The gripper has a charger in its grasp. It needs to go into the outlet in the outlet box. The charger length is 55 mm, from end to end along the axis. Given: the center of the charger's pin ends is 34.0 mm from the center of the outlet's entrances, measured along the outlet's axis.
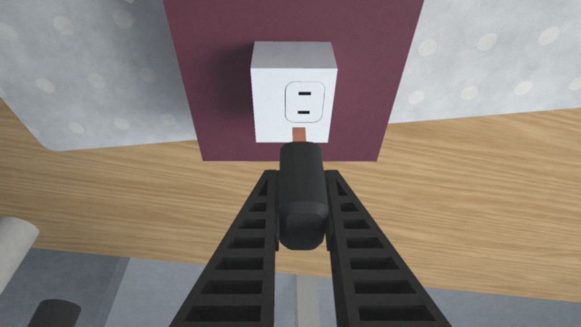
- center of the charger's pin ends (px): (298, 137)
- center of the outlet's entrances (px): (304, 103)
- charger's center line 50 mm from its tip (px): (302, 222)
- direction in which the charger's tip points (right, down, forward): [-0.01, -0.72, 0.69]
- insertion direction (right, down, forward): [-0.01, -0.71, 0.71]
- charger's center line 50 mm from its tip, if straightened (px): (302, 221)
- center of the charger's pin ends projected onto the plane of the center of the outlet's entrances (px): (296, 99)

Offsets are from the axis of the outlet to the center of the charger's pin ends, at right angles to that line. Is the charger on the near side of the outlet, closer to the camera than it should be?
Yes

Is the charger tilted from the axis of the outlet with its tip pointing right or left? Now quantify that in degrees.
0°

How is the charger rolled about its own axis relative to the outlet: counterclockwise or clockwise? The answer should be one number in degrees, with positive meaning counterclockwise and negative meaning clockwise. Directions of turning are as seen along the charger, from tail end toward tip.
0

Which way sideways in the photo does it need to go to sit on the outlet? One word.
right

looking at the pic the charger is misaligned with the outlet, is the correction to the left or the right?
to the right

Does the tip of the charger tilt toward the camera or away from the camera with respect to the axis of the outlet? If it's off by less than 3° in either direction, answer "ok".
ok
